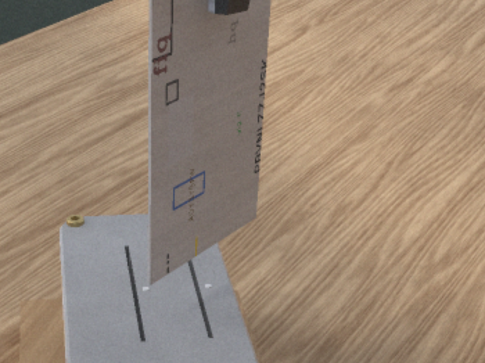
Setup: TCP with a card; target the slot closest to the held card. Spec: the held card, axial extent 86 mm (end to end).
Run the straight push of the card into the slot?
No. Turn the card 44° counterclockwise, as seen from its upper end. Shift the card 2.1 mm left. Then slide it straight in.
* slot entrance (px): x=196, y=287
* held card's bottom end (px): x=205, y=249
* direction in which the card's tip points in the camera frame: [-0.02, 0.85, 0.53]
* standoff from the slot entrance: 12.9 mm
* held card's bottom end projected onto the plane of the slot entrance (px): x=203, y=287
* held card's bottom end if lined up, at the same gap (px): x=198, y=249
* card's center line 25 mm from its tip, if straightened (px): x=208, y=172
